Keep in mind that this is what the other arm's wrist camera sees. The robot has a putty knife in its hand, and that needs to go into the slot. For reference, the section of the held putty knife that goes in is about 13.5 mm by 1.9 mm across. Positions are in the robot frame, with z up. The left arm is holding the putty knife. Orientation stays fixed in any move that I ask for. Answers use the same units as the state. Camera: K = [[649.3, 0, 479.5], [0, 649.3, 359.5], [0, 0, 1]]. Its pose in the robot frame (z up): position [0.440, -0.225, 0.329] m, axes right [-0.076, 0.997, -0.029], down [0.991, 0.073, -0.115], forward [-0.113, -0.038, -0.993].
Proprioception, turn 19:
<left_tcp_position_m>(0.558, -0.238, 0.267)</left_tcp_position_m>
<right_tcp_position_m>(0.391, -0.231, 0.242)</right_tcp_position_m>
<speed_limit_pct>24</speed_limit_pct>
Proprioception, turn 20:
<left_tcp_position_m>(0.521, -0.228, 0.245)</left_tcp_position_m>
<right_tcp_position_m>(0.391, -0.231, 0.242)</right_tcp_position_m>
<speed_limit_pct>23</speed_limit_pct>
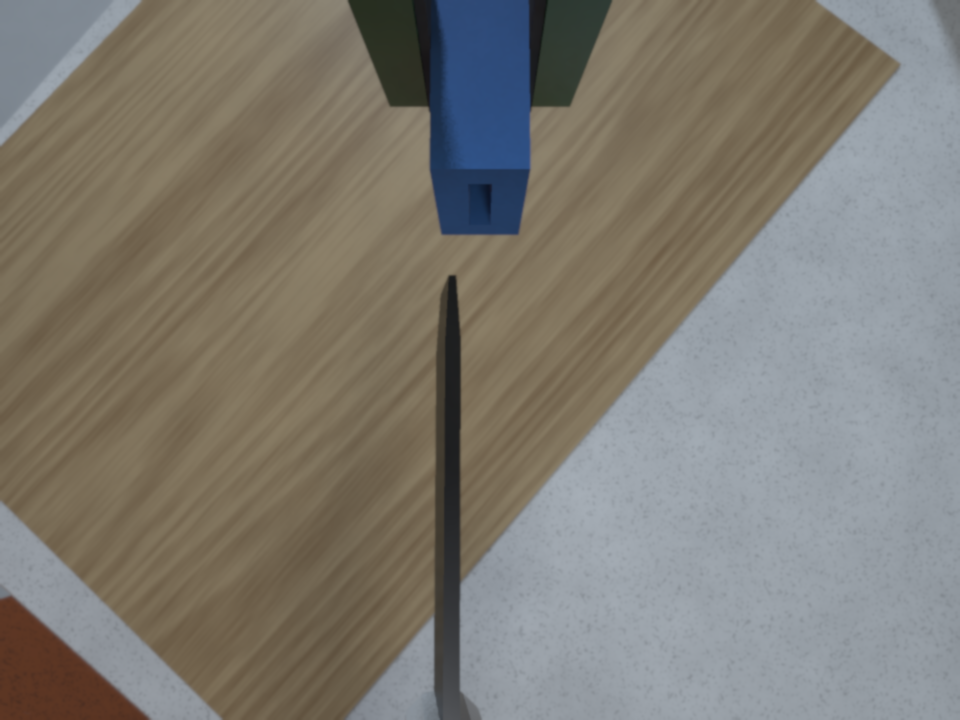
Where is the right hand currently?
(0.391, -0.231, 0.242)

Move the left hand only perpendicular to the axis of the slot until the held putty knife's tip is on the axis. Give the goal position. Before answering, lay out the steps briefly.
Now at (0.521, -0.228, 0.245)
Move by (0.000, 0.004, 0.000)
x: 0.521 + 0.000 = 0.521
y: -0.228 + 0.004 = -0.224
z: 0.245 + 0.000 = 0.245
So: (0.521, -0.224, 0.245)

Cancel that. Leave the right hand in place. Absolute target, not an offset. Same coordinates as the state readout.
(0.391, -0.231, 0.242)
